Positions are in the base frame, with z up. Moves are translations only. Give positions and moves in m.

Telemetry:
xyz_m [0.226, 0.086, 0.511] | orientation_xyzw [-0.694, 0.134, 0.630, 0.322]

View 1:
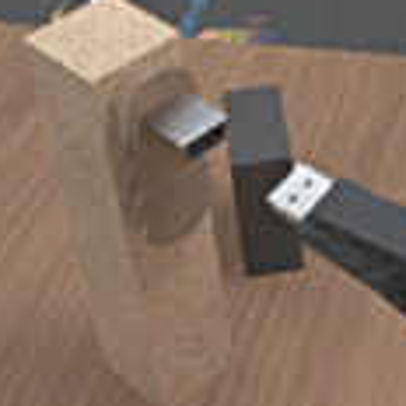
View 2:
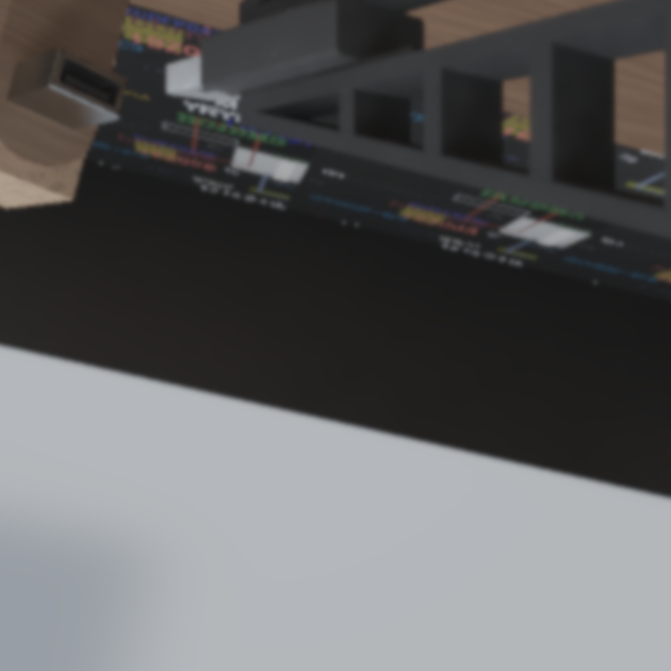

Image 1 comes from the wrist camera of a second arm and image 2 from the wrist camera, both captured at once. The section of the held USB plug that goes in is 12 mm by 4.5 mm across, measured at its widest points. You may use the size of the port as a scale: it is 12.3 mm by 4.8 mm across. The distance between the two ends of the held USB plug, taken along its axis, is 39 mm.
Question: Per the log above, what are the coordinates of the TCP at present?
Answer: [0.226, 0.086, 0.511]
